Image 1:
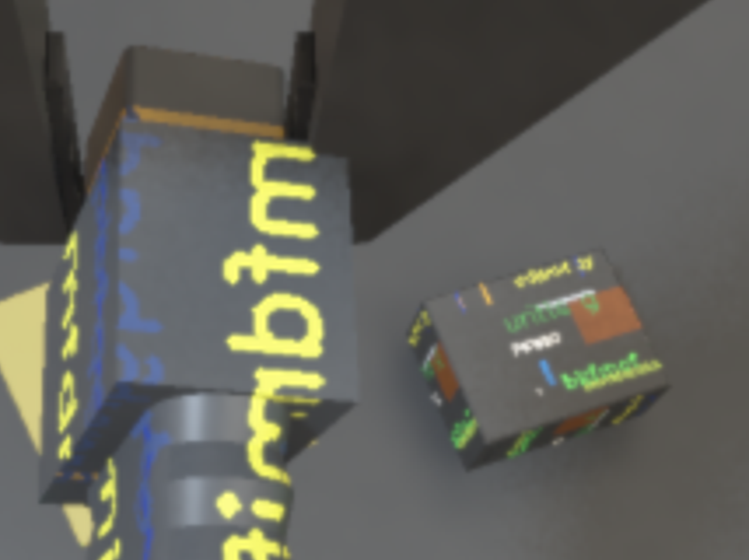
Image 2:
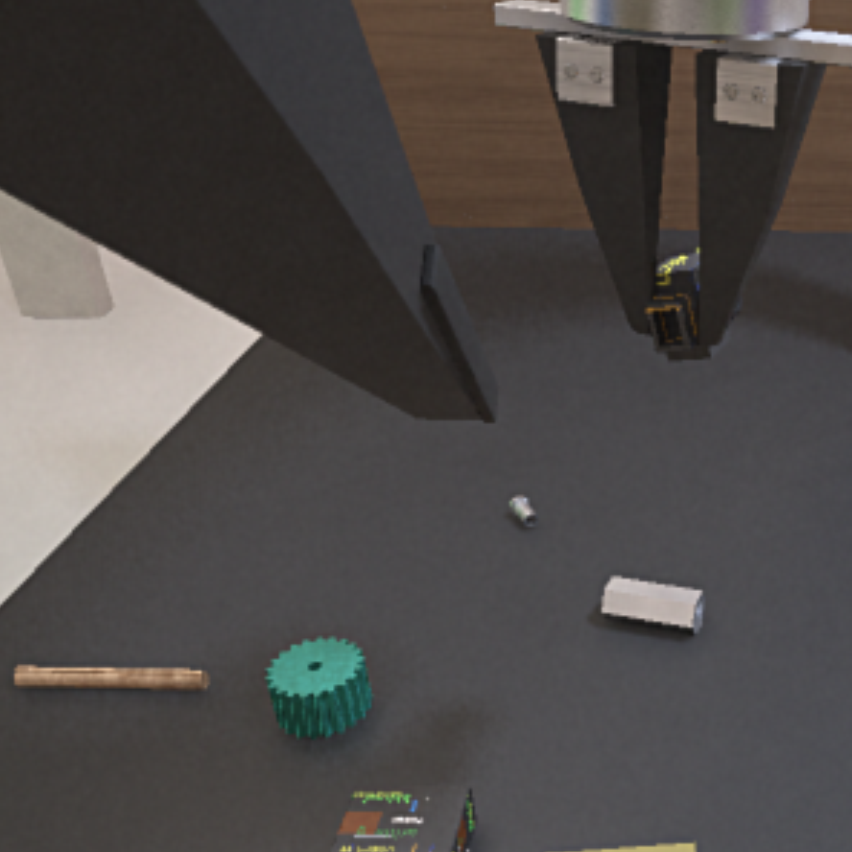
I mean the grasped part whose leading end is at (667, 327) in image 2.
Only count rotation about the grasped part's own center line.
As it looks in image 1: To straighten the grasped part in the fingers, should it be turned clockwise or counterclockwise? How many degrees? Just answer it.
15 degrees counterclockwise

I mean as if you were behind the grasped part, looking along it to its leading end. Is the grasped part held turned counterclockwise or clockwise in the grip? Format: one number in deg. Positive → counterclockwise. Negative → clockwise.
-15

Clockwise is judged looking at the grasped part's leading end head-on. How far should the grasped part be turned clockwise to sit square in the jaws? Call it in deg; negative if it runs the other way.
15

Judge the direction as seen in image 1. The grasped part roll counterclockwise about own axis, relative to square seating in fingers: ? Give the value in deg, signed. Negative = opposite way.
-15
